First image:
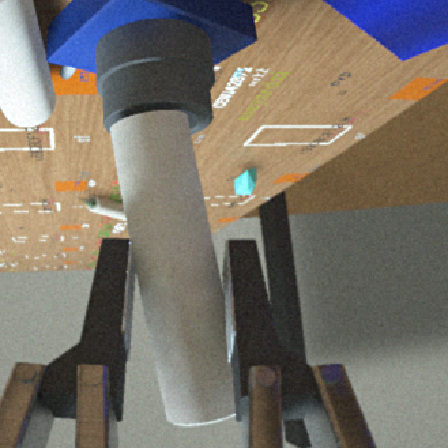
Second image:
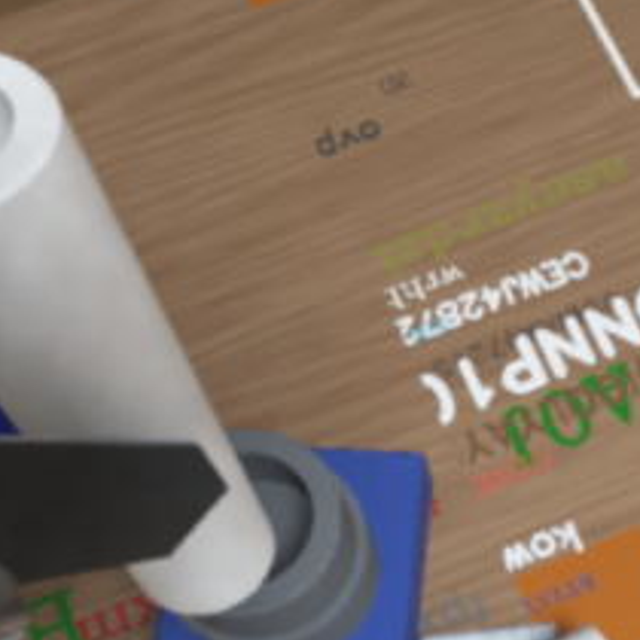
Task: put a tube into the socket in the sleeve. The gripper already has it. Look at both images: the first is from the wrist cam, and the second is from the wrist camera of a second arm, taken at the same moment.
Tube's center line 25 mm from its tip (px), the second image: (152, 469)
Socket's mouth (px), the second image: (240, 519)
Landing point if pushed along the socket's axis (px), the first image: (148, 115)
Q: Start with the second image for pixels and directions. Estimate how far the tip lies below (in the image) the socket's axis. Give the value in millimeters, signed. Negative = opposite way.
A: 6.9
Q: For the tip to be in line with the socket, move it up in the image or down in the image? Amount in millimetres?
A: 6.9 mm up
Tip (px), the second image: (204, 551)
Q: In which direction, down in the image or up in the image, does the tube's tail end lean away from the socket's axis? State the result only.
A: Up
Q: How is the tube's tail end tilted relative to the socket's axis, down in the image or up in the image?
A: Up
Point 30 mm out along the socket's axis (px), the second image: (179, 438)
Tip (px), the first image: (148, 123)
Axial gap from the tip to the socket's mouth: 2.7 mm
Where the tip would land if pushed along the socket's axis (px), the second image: (209, 557)
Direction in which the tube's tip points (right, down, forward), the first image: [-0.20, -0.96, 0.21]
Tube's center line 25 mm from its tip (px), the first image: (164, 206)
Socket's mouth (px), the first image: (158, 123)
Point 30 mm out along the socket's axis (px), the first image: (166, 218)
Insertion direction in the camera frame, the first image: [-0.10, -0.95, 0.29]
